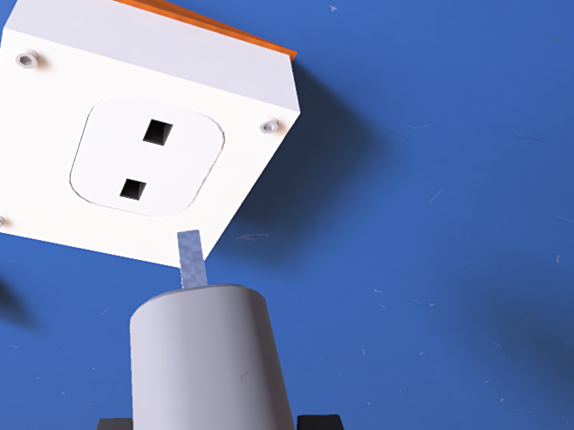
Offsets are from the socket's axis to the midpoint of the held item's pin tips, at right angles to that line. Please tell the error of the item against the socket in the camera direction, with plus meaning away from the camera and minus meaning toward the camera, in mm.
-8 mm
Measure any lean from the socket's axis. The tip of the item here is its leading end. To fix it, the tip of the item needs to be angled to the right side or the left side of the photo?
It needs to be angled to the right side.
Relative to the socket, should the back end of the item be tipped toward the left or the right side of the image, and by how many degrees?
Toward the left side, 8 degrees
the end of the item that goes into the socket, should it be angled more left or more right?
right
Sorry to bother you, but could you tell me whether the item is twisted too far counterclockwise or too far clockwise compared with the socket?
Counterclockwise
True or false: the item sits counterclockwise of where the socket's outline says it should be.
True.
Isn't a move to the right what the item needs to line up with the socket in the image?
No
